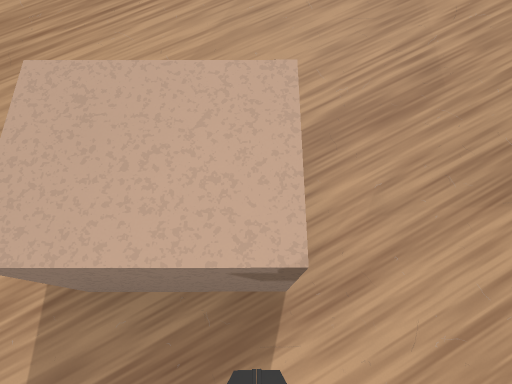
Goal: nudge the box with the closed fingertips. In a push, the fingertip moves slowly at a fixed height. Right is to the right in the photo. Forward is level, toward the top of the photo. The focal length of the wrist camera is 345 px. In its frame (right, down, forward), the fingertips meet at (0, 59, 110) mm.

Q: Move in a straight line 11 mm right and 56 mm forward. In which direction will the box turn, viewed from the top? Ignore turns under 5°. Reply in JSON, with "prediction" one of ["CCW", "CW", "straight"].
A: {"prediction": "CCW"}

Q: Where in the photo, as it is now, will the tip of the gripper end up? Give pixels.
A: (286, 211)

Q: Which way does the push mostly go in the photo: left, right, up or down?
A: up

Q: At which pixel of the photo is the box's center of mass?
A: (176, 194)

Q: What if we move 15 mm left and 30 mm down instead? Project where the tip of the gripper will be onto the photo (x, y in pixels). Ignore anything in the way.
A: (218, 366)
